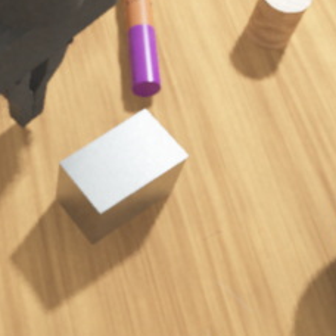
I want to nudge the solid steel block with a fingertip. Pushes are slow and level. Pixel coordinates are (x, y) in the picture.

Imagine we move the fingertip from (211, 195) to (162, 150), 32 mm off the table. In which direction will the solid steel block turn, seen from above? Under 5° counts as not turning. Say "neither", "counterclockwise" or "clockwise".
counterclockwise
